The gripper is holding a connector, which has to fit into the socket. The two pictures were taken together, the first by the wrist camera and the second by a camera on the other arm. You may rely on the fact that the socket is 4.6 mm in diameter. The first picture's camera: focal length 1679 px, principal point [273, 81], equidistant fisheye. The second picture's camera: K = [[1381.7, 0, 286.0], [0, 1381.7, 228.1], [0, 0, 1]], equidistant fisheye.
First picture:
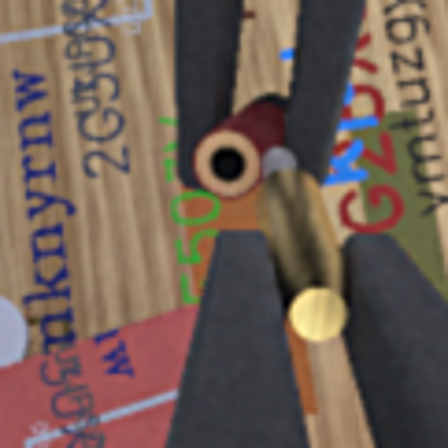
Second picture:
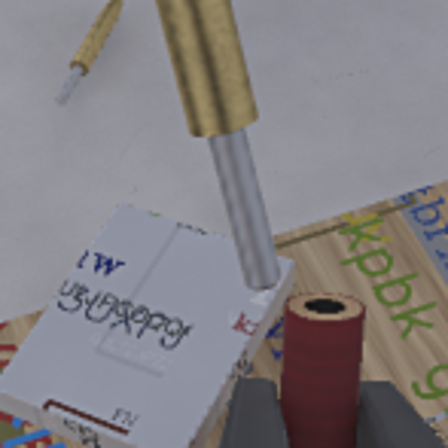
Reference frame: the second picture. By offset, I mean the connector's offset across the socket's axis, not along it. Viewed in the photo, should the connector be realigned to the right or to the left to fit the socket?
Right
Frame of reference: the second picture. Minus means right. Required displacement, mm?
-6.5 mm
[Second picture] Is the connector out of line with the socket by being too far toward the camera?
Yes
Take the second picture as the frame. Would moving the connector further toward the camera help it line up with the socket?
No
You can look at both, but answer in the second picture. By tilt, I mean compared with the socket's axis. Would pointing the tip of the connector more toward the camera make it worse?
No
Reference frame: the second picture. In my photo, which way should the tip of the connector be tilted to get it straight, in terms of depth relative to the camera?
Toward the camera
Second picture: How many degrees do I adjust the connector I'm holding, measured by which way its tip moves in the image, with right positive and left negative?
-15.6°
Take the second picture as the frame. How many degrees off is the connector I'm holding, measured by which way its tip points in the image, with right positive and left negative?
15.6°
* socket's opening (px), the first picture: [227, 164]
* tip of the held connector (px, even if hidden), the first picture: [278, 162]
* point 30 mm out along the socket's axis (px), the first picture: [158, 223]
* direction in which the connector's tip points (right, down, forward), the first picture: [-0.06, -0.18, 0.98]
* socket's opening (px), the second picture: [325, 306]
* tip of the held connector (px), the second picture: [264, 285]
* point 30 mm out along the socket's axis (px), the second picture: [341, 30]
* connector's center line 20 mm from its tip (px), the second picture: [219, 105]
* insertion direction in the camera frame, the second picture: [-0.05, 0.95, 0.30]
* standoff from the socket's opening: 3.0 mm
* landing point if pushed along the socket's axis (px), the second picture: [263, 312]
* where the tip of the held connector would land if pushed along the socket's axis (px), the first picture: [283, 157]
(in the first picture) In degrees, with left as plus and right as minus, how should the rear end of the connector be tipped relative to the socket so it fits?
+15.7°
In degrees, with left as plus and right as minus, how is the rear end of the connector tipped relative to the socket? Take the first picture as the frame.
-15.7°
